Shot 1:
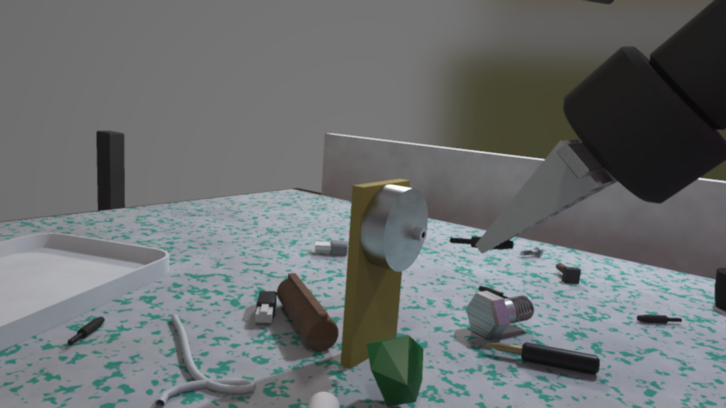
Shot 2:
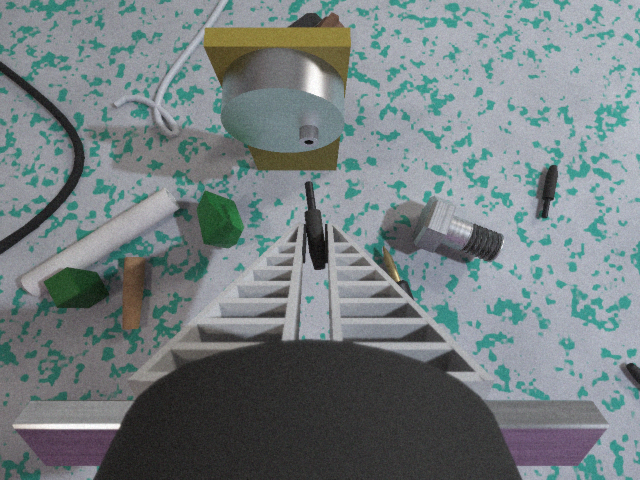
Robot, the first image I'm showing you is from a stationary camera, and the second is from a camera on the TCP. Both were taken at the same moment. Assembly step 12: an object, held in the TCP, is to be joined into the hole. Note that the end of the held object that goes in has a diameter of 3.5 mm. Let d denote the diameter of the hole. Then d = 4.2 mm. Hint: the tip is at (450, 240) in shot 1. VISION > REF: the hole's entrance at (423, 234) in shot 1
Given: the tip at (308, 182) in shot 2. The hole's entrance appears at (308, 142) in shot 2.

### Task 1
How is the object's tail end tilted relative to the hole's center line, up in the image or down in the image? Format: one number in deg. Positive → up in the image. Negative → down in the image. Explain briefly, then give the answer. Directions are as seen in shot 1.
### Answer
Tip at (450, 240)
30 mm back along its center line: (498, 243)
If it were straight, that would be at (496, 250)
The difference has a component of 6.9 px up in the image
At about 1.68 px/mm, that's 6.9 / 1.68 = 4.1 mm
Its tail end leans asin(4.1 / 30) = 8° that way, so its tip points down in the image
=> +8
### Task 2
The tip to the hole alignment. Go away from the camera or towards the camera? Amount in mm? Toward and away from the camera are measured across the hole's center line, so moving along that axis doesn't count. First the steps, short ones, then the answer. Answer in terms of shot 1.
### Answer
Shot 1: tip at (450, 240), hole at (423, 234)
Shot 2: tip at (308, 182), hole at (308, 142)
Let g be the gap along the axis, d the offset away from shot 1's camera, and s the offset downward in shot 1
s ≈ -0.5 mm
In shot 1 it looks 16.9 mm out along the axis: 0.89 g + 0.46 d = 16.9
In shot 2 it looks -0.1 mm across the axis (right is positive): 0.97 d - 0.22 s = -0.1
Solving: g = 19.1 mm, d = -0.2 mm
=> 0.2 mm away
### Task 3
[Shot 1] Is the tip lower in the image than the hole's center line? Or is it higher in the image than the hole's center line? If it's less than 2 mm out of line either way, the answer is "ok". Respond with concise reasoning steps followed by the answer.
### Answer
Tip at (450, 240), hole at (423, 234)
Gap along the axis ≈ 19.1 mm
Pushed straight in, it lands at (423, 234)
Its miss has a component of 0.8 px up in the image
Scale that way ≈ 1.56 px/mm
Offset = 0.8 / 1.56 = 0.5 mm
=> ok
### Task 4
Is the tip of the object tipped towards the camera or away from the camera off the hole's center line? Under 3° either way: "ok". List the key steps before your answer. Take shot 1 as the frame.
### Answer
If it were straight, the object would be seen about 66° from end-on
It's seen about 71° from end-on
Its tail end leans 71 - 66 = 5° away from the camera, so its tip points towards the camera
=> towards
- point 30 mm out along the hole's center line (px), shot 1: (466, 244)
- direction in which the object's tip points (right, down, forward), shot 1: [-0.88, -0.04, 0.47]
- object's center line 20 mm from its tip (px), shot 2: (314, 225)
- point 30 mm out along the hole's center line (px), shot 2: (308, 207)
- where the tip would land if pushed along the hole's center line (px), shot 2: (308, 141)
